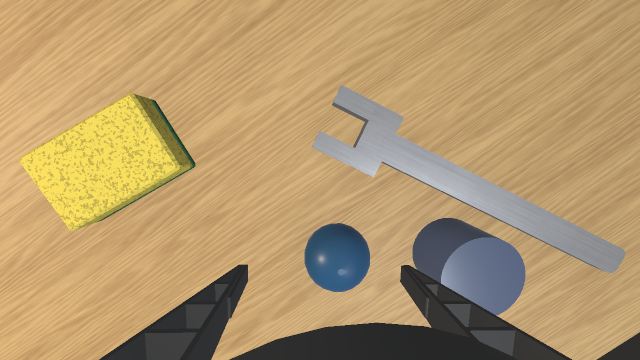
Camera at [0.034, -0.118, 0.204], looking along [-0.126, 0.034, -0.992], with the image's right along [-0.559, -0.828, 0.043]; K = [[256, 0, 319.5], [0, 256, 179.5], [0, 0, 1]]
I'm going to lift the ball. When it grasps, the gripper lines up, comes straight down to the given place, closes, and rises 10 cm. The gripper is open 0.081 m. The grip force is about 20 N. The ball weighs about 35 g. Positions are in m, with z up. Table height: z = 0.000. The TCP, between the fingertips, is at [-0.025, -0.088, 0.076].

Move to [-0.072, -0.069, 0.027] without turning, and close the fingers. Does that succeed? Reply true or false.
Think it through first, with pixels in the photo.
Open fingertips: [279, 305] and [388, 305]
Their height above the table: 0.027 m
Way in: clear.
Between the pads: nothing. They close 0.008 m to the side of it.
Answer: false
